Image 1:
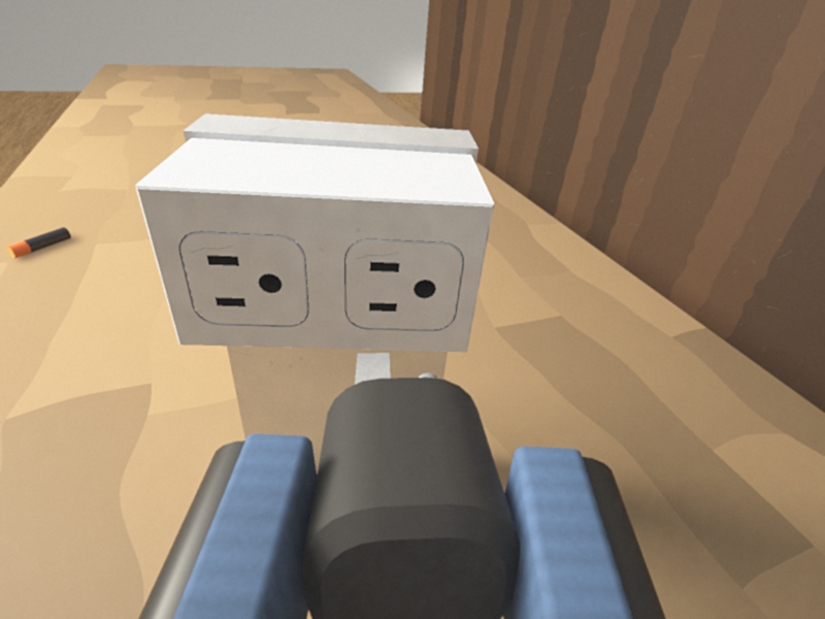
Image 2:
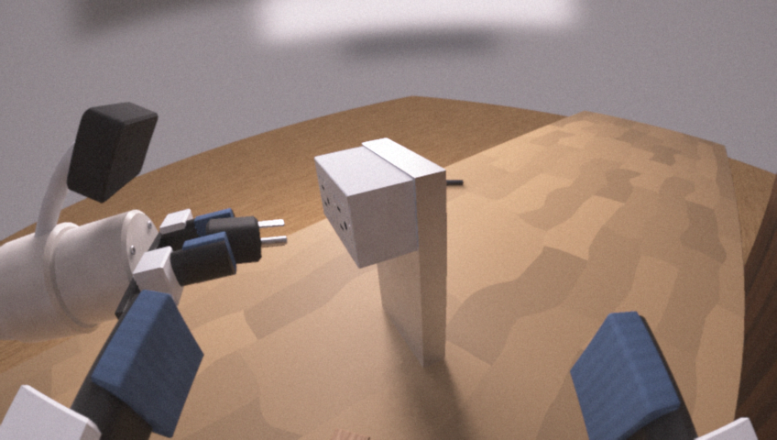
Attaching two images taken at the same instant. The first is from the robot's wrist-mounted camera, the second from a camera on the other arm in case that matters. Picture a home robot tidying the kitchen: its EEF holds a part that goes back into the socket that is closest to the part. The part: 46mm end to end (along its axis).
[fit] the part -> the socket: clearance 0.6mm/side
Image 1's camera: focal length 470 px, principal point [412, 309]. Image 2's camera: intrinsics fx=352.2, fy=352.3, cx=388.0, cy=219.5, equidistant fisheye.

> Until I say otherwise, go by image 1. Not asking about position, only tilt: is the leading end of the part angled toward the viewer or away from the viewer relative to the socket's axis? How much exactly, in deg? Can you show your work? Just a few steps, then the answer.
Leading end at [399, 382]
30 mm back along its center line: [406, 493]
If it were straight, that would be at [403, 519]
The difference has a component of 22.5 px toward the viewer
At about 3.8 px/mm, that's 22.5 / 3.8 = 5.9 mm
Its back end leans asin(5.9 / 30) = 11° that way, so its leading end points away from the viewer
Answer: Away, 11°

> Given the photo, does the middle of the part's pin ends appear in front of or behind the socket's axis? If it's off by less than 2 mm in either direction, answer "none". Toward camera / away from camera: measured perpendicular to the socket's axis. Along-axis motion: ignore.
none

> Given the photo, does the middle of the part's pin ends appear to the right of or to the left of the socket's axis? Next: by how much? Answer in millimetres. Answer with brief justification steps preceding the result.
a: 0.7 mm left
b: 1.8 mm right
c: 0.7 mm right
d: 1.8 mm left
Leading end at [399, 382], socket at [402, 288]
Gap along the axis ≈ 35.6 mm
Pushed straight in, it lands at [396, 288]
Its miss has a component of 6.9 px to the left
Scale that way ≈ 3.74 px/mm
Offset = 6.9 / 3.74 = 1.8 mm
Answer: d

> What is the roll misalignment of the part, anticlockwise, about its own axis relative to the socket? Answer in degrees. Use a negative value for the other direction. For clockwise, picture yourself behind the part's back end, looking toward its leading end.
3

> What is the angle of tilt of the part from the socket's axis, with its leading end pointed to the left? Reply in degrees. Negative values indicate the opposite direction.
1
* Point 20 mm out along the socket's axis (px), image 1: [405, 334]
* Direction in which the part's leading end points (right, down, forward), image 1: [-0.06, -0.41, 0.91]
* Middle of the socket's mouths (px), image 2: [342, 221]
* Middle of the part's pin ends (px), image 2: [285, 236]
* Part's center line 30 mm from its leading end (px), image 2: [235, 240]
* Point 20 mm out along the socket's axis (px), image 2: [310, 230]
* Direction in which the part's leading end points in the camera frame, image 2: [0.91, -0.08, 0.41]
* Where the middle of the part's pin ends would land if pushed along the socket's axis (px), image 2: [341, 220]
